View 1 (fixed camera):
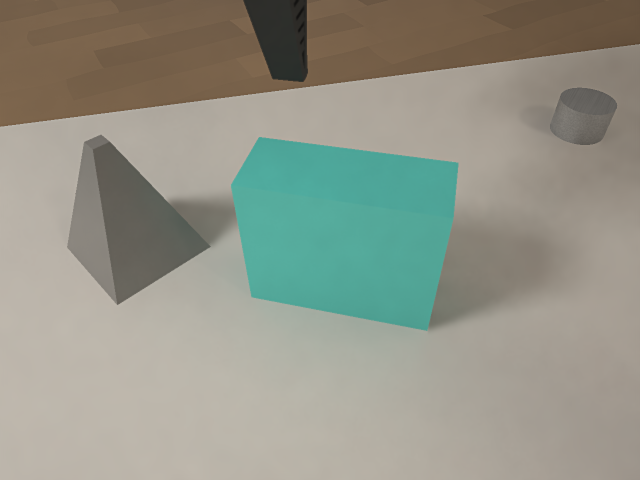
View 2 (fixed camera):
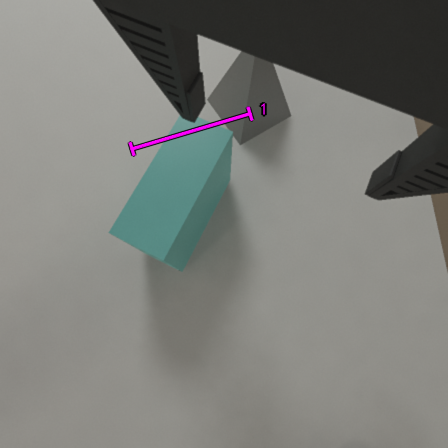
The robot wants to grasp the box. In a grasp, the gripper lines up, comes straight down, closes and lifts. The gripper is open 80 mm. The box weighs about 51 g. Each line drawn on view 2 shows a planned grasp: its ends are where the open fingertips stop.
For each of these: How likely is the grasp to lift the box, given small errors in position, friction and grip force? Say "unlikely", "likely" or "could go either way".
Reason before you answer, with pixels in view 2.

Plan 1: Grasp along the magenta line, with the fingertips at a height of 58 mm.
Open fingertips: (132, 148) and (250, 113)
Way in: clear.
The fingers overlap it by 13 mm from their tips.
They meet a corner or a slope.
That's too steep for friction to hold.
Answer: unlikely
